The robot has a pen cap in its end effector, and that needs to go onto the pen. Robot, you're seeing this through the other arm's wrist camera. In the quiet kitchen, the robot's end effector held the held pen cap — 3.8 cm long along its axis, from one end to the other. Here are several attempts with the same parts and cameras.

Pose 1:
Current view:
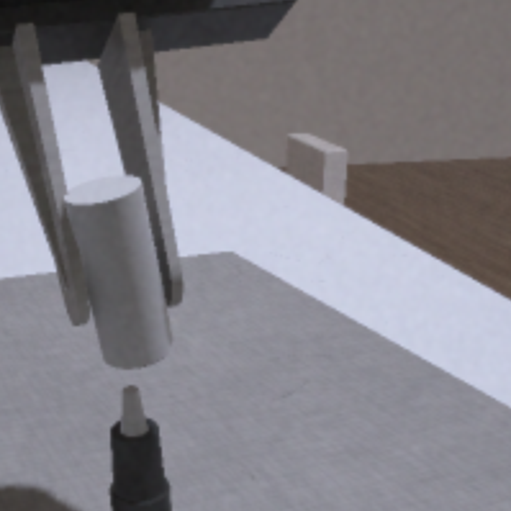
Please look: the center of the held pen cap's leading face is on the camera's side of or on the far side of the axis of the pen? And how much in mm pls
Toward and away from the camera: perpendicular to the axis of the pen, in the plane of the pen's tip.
0.6 mm to the camera's side
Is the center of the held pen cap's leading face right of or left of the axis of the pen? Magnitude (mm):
2.6 mm right
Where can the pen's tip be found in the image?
[130, 389]
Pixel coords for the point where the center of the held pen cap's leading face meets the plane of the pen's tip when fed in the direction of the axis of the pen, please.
[142, 389]

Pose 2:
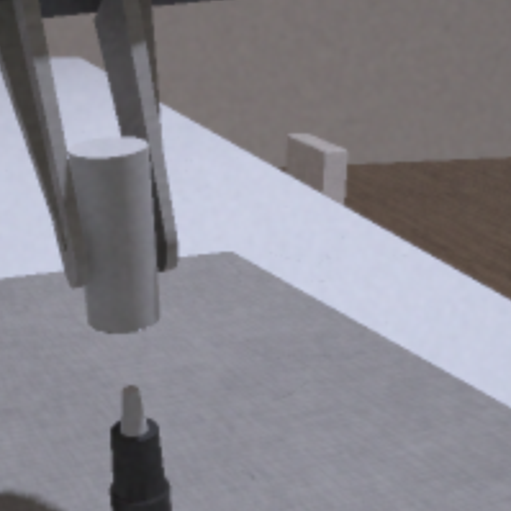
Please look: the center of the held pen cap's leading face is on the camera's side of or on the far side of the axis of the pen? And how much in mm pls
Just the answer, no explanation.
0.0 mm
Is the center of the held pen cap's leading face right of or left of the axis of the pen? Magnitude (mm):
0.0 mm
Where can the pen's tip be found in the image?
[130, 389]
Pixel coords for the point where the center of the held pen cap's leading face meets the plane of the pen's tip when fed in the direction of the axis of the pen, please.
[130, 389]

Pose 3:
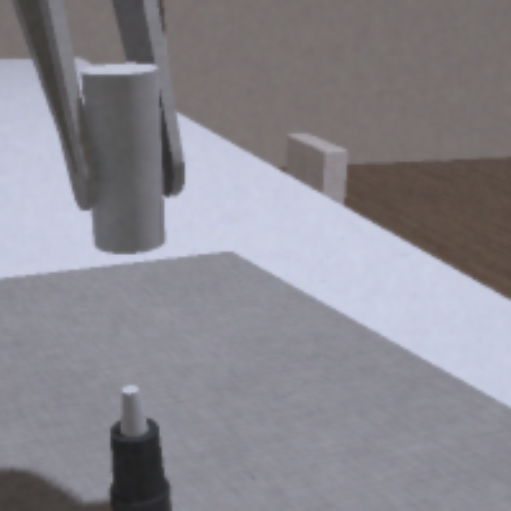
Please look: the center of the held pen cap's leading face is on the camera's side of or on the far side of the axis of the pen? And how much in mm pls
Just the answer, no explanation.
12.8 mm to the far side
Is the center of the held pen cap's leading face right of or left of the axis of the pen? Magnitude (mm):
2.7 mm right
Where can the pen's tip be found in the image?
[130, 389]
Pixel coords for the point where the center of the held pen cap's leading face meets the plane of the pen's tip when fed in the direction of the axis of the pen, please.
[140, 362]

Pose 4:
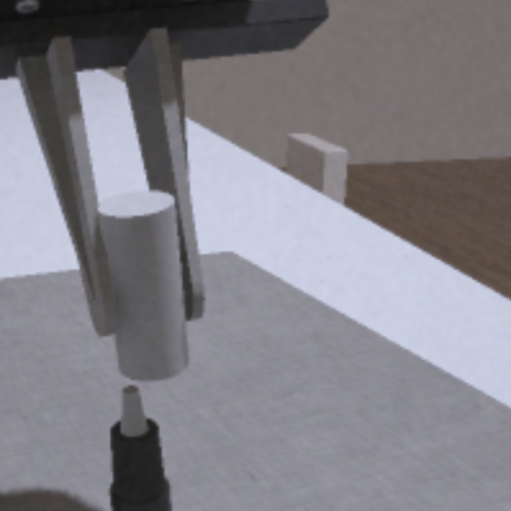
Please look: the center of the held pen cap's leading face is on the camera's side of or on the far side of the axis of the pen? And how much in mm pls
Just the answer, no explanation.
0.5 mm to the far side
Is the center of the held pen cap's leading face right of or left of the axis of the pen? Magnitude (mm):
5.7 mm right
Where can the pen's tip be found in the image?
[130, 389]
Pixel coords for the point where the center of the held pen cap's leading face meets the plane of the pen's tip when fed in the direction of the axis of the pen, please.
[155, 386]
